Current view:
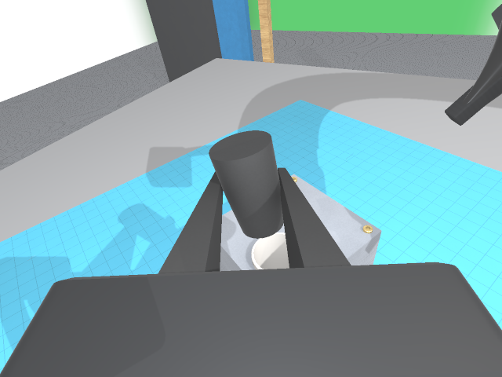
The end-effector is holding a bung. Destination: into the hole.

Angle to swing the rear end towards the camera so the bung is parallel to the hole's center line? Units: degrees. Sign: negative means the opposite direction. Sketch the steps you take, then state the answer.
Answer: Tip at [262, 223]
30 mm back along its center line: [247, 172]
If it were straight, that would be at [256, 175]
The difference has a component of 5.4 px farther from the camera
At about 1.37 px/mm, that's 5.4 / 1.37 = 3.9 mm
Its rear end leans asin(3.9 / 30) = 7° that way, so its tip points closer to the camera
=> +7
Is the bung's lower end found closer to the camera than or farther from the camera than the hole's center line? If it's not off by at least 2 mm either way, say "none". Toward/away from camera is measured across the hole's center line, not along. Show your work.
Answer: Tip at [262, 223], hole at [277, 252]
Gap along the axis ≈ 24.9 mm
Pushed straight in, it lands at [266, 254]
Its miss has a component of 0.9 px closer to the camera
Scale that way ≈ 1.47 px/mm
Offset = 0.9 / 1.47 = 0.6 mm
=> none
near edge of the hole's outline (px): [279, 272]
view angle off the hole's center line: 38°
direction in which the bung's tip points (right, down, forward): [0.24, 0.82, 0.52]
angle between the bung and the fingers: 95°
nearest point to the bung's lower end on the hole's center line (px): [274, 221]
